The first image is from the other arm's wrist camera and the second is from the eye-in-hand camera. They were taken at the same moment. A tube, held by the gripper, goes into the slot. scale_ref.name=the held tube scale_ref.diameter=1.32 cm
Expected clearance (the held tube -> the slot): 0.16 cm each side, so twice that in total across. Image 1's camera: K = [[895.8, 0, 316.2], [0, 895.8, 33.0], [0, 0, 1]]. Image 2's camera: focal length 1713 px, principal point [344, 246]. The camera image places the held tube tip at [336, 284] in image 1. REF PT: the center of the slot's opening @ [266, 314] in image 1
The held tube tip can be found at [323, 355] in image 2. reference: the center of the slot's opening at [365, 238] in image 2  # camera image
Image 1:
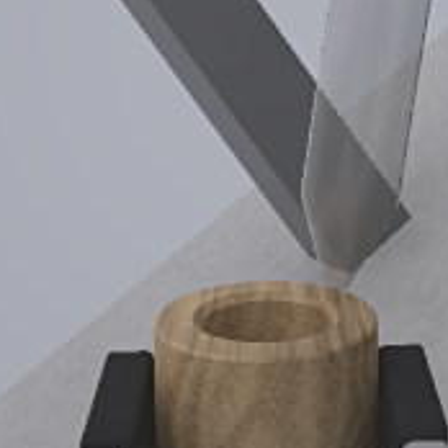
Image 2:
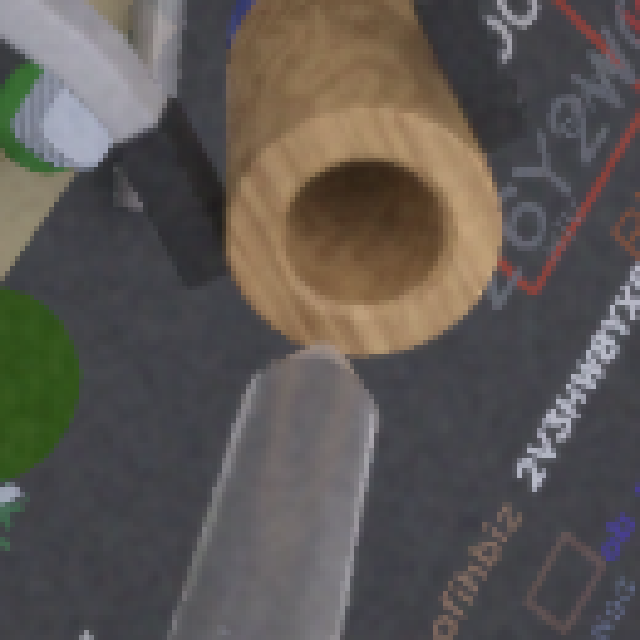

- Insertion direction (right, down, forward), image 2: [-0.06, -0.45, 0.89]

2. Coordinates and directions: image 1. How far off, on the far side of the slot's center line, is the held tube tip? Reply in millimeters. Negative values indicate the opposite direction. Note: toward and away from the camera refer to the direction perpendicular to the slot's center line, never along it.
10.4

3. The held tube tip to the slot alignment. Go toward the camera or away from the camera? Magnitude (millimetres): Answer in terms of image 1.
Toward, 10.4 mm
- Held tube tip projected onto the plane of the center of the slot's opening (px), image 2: [323, 353]

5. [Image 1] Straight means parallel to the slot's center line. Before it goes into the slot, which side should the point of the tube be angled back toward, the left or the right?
It should be angled back toward the right.

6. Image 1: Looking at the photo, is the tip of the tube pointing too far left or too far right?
It's pointing too far left.
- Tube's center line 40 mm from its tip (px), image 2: [265, 595]
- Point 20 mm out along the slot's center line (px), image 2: [380, 339]
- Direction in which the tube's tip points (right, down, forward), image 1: [-0.14, 0.98, 0.12]
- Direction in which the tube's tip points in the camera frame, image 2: [0.11, -0.43, 0.89]
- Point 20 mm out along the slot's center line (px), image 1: [265, 154]
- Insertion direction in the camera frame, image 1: [0.00, 1.00, 0.04]
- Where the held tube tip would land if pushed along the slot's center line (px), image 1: [336, 287]

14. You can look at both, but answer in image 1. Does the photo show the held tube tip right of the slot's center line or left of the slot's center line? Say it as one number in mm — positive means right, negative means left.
9.1

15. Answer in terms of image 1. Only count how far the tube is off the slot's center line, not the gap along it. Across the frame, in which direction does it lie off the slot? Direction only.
right

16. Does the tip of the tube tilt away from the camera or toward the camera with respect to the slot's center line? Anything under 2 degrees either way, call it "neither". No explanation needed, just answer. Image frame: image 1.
Away

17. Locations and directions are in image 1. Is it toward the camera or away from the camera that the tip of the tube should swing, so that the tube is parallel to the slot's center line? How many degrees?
Toward, 5 degrees
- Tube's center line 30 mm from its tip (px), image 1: [369, 68]
